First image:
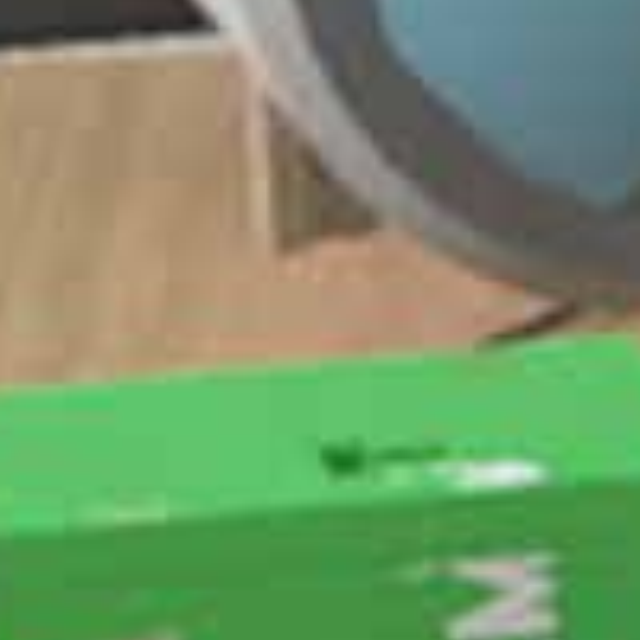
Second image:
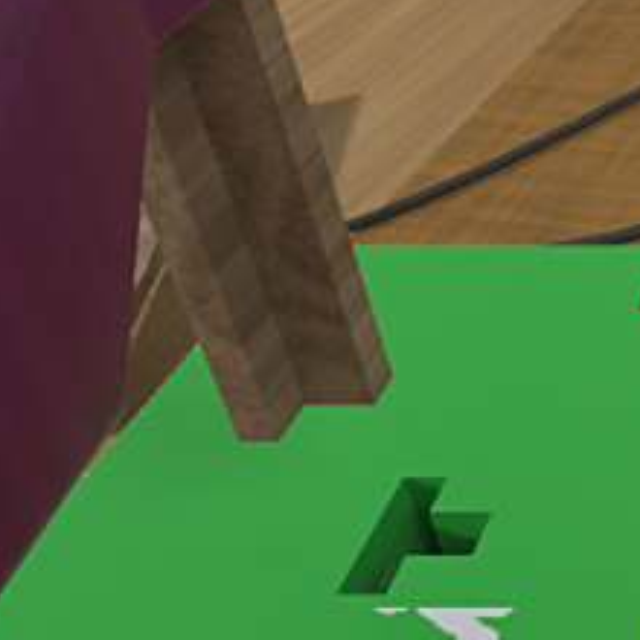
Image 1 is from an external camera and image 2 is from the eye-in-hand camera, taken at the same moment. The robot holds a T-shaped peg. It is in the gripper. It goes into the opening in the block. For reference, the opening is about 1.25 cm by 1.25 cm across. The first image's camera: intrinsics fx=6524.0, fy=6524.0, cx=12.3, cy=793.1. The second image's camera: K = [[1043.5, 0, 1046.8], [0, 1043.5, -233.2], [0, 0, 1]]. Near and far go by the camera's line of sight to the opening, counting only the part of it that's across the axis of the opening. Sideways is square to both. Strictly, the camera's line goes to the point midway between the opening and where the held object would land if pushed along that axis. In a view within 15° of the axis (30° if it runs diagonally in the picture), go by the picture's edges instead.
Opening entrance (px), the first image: (386,455)
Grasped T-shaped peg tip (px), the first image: (321,239)
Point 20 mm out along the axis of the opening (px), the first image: (375,252)
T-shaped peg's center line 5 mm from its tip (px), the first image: (318,187)
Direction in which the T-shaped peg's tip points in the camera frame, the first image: [0.07, 0.95, 0.30]
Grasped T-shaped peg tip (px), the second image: (332,393)
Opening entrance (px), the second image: (426,533)
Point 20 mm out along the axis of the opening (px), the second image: (385,405)
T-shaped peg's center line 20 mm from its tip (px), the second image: (281,246)
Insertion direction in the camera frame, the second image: [0.00, 0.93, 0.36]
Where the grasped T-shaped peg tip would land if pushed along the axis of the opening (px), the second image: (380,533)
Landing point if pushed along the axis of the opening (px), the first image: (333,460)
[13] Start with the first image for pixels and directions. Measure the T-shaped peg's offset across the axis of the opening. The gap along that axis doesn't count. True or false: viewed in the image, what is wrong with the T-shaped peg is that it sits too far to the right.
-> False
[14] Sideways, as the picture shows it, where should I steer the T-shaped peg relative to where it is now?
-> Further right
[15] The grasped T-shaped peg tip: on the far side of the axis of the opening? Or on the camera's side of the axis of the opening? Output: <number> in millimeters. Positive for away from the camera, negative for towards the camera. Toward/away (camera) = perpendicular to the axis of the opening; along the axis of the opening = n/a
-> -0.8
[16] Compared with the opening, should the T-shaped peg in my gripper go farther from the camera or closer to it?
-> It should go farther from the camera.
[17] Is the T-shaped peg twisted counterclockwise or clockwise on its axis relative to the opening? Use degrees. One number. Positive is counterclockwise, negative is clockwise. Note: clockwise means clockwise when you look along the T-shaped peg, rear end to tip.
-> 0
